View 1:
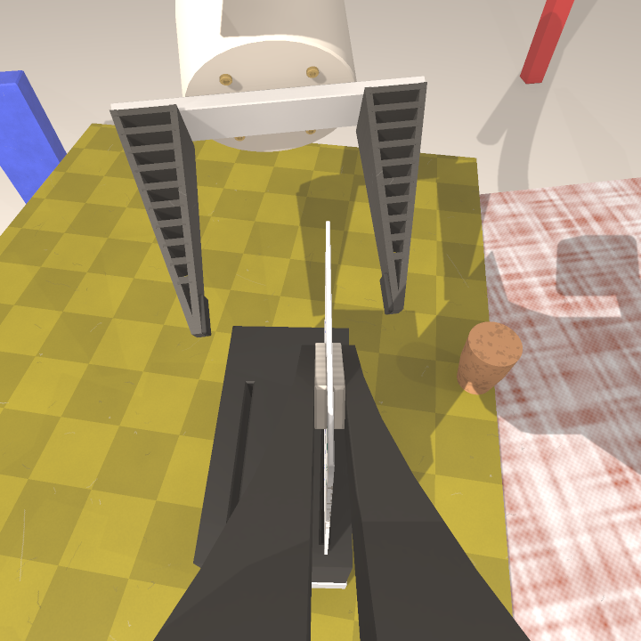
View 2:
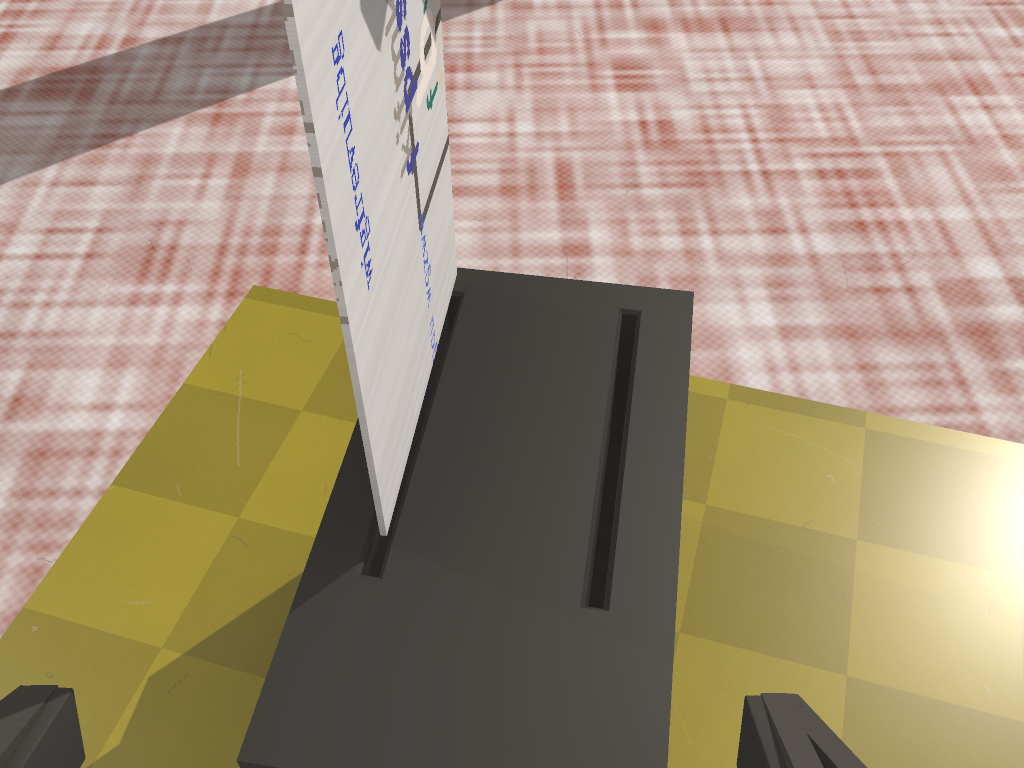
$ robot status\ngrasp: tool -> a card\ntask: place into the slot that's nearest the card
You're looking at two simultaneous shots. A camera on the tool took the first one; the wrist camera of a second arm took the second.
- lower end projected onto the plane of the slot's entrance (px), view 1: [325, 467]
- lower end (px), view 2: [423, 389]
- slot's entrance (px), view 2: [416, 415]
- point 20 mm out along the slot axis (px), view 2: [405, 319]
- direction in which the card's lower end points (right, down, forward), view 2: [0.01, 0.68, 0.74]
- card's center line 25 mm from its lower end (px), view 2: [409, 263]
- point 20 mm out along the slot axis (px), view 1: [326, 433]
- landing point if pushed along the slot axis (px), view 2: [424, 394]
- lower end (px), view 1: [325, 466]
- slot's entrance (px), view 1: [326, 455]
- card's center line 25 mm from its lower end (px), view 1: [326, 439]
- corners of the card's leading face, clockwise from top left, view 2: [450, 278], [455, 279], [389, 528], [382, 527]
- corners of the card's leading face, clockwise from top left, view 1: [323, 398], [326, 398], [327, 549], [324, 549]
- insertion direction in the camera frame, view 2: [0.01, 0.68, 0.74]
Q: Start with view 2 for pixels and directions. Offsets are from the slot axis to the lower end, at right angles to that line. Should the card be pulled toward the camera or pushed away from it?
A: pulled
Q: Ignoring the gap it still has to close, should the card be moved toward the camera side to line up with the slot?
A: Yes
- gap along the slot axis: 1.3 mm
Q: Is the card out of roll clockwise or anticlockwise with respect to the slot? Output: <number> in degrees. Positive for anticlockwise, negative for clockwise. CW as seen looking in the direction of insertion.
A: 1
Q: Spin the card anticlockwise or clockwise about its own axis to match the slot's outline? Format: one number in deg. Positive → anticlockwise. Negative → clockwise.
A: -1
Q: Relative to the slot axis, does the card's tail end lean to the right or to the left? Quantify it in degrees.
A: 0°
